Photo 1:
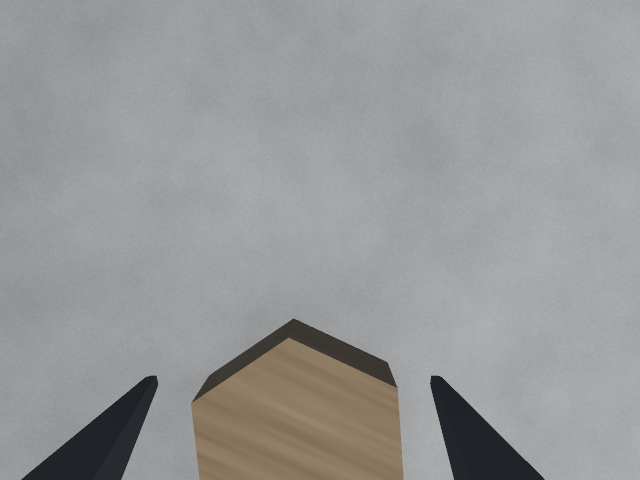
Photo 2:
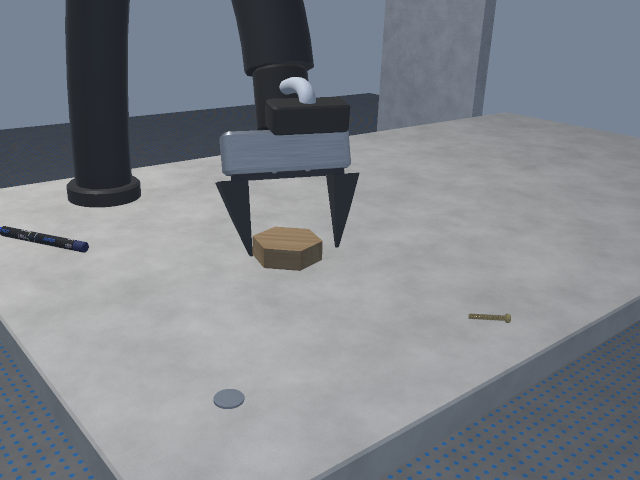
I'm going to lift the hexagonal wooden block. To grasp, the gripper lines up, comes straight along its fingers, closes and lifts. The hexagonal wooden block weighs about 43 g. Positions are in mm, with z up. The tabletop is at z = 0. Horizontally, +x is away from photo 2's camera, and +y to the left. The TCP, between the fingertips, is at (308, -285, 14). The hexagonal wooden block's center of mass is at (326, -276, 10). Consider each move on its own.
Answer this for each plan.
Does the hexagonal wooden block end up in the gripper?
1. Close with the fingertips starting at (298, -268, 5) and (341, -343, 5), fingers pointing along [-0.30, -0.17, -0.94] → No.
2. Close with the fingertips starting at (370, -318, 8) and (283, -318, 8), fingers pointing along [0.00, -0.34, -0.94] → No.
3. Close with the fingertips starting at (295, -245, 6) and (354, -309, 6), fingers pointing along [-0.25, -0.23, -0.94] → Yes.
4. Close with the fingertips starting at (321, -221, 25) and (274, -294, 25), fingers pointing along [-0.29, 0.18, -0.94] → No.
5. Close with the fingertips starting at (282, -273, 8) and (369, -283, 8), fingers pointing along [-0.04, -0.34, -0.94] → Yes.
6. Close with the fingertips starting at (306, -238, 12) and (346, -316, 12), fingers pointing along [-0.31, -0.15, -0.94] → Yes.
